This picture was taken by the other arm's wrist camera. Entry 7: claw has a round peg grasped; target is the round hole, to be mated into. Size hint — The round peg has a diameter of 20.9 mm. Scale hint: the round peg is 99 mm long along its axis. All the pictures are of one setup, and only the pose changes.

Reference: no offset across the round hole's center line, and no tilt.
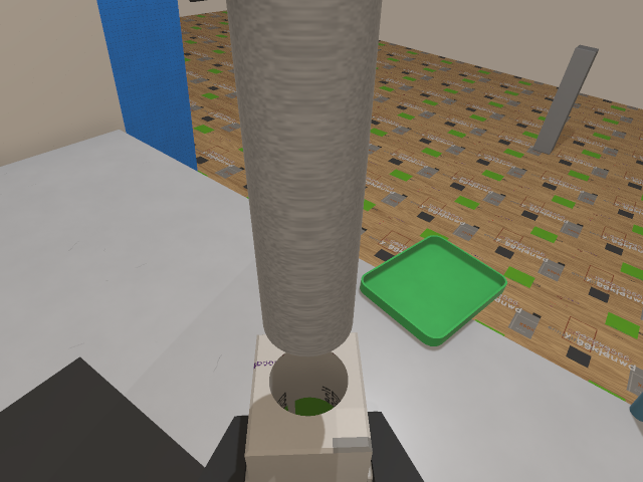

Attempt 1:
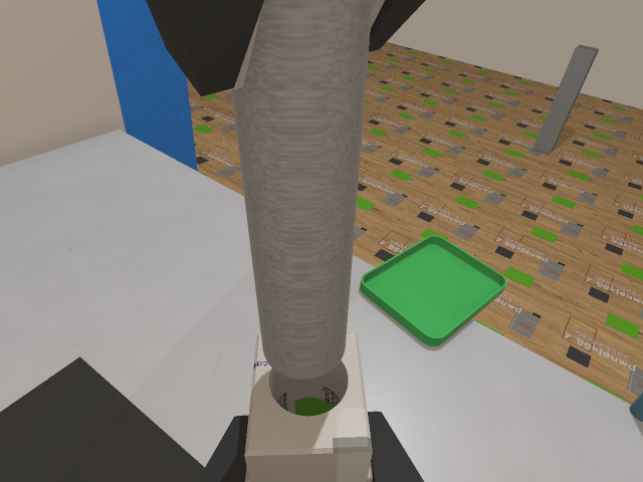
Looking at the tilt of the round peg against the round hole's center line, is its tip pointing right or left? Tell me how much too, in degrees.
0 degrees
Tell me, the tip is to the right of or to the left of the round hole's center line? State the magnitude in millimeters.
1.0 mm left
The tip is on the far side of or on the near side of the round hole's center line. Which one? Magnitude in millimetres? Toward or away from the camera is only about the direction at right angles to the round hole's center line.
1.8 mm to the far side

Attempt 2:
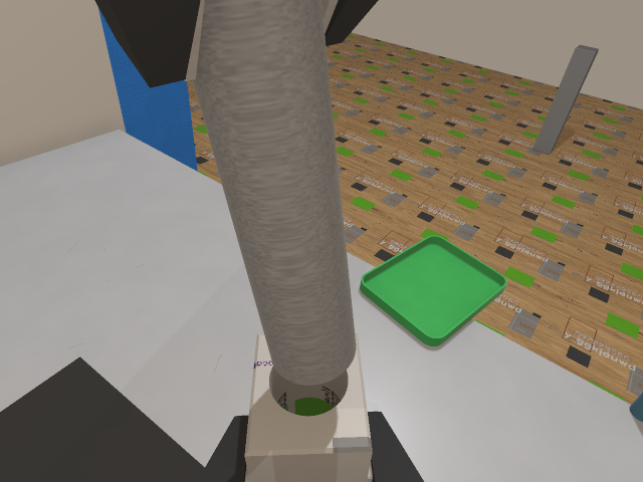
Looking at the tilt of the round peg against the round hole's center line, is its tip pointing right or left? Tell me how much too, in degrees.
7 degrees right
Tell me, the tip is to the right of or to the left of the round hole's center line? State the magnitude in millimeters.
1.5 mm right
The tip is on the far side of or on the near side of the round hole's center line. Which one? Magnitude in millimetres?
1.5 mm to the near side

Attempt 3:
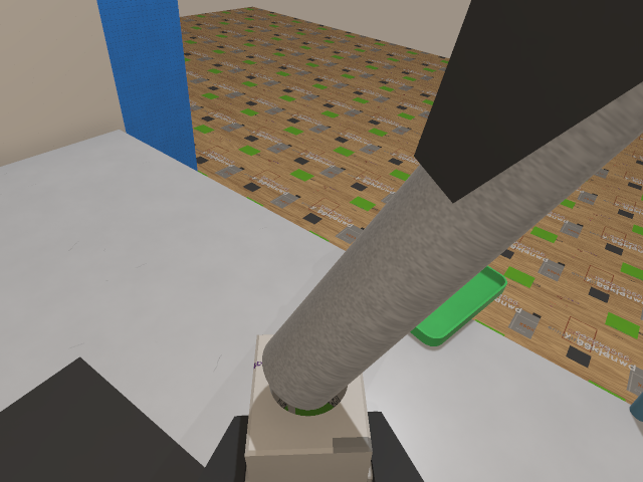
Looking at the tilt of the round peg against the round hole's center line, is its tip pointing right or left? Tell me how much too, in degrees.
30 degrees left
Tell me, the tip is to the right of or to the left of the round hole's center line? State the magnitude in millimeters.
3.3 mm left
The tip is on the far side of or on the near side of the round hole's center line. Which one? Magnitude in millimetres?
2.9 mm to the near side

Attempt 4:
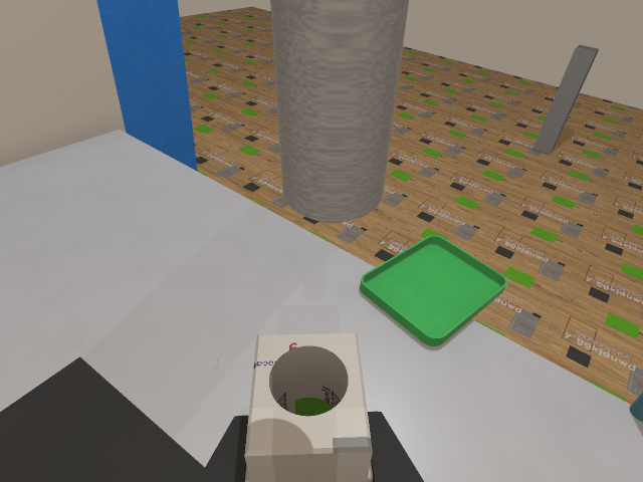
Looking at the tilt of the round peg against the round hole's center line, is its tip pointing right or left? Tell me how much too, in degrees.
0 degrees
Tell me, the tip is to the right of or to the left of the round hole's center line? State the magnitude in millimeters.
5.1 mm right
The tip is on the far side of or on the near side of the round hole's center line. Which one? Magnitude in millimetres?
10.6 mm to the far side

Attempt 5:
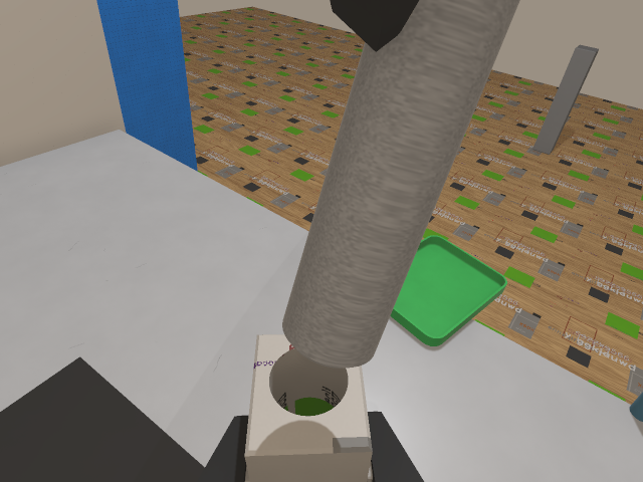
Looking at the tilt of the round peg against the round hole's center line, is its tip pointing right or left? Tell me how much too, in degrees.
15 degrees left
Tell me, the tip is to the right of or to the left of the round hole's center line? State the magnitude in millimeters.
4.3 mm right
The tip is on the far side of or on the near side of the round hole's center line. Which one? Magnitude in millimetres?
7.5 mm to the near side

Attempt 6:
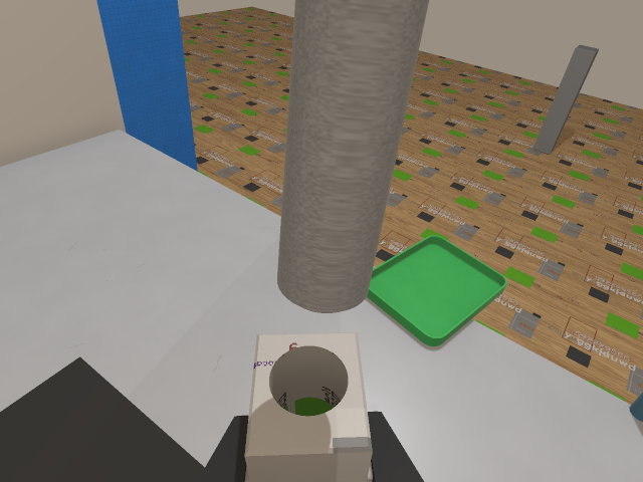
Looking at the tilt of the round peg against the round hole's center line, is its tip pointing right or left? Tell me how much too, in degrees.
5 degrees left
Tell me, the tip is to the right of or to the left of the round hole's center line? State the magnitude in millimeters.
3.3 mm right
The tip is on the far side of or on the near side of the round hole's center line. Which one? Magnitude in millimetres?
3.5 mm to the far side

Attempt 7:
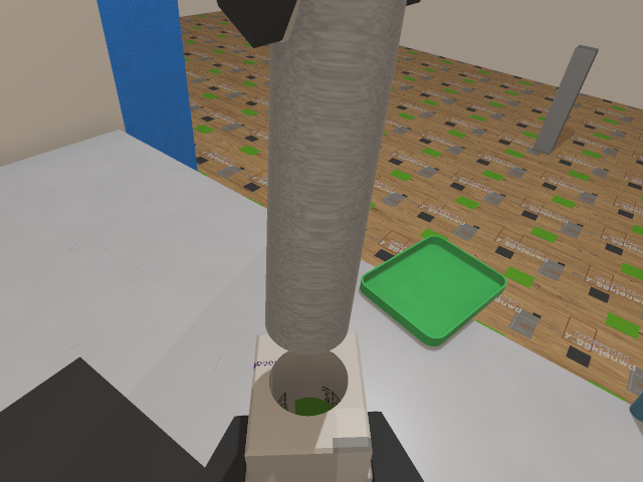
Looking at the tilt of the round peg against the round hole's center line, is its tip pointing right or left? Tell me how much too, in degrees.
5 degrees left
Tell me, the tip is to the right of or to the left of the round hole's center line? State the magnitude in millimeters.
0.4 mm left
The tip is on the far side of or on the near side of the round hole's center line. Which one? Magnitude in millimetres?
4.3 mm to the far side
